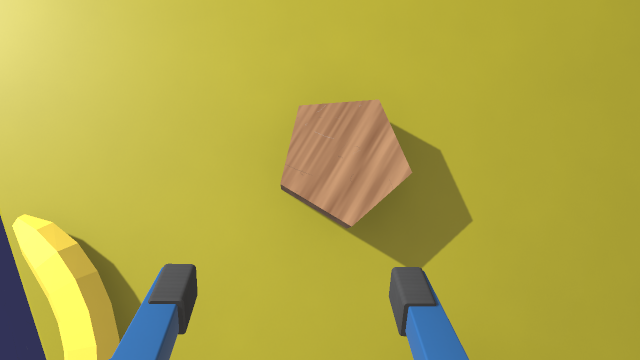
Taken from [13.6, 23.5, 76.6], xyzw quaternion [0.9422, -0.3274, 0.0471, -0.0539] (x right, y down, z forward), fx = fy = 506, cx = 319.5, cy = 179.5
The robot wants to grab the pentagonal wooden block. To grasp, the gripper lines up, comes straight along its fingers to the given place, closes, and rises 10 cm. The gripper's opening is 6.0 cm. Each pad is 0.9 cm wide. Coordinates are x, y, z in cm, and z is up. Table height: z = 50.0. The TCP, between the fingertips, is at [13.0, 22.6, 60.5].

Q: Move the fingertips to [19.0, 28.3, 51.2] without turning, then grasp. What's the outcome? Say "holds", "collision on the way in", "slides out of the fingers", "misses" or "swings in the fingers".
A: collision on the way in

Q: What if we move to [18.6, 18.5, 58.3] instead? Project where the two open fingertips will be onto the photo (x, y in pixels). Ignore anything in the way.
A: [406, 268] and [568, 270]

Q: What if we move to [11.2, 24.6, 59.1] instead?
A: [126, 263] and [305, 266]
